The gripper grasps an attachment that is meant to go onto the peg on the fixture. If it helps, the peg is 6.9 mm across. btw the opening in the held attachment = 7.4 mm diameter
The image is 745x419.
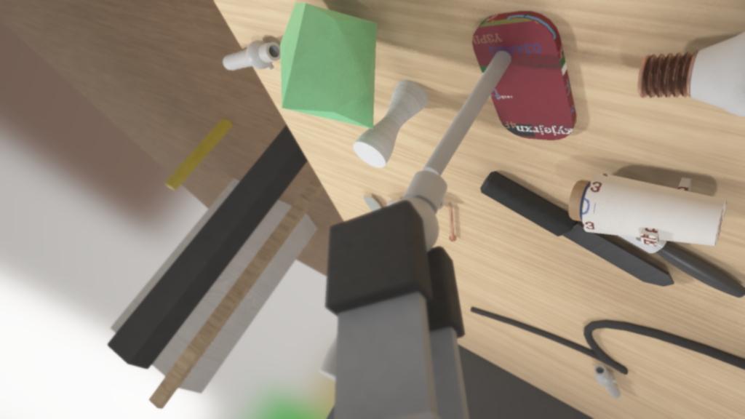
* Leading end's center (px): (430, 181)
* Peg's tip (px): (431, 173)
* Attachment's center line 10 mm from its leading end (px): (418, 207)
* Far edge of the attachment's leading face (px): (425, 190)
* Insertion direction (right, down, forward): [0.52, -0.79, 0.33]
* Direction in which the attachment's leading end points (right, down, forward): [0.42, -0.78, 0.45]
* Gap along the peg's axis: 12.4 mm
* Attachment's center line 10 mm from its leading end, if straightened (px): (415, 207)
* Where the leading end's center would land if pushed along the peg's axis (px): (449, 152)
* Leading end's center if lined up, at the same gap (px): (414, 199)
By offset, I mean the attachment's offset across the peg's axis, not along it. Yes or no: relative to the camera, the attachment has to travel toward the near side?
No
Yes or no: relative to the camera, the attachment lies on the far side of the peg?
No
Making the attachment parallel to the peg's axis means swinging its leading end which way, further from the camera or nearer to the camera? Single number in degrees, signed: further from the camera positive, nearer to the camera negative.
-7
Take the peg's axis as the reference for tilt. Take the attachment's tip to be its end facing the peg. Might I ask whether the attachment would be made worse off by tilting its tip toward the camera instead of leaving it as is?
No
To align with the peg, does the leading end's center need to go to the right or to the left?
Left
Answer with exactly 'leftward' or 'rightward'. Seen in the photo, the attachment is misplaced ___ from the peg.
rightward
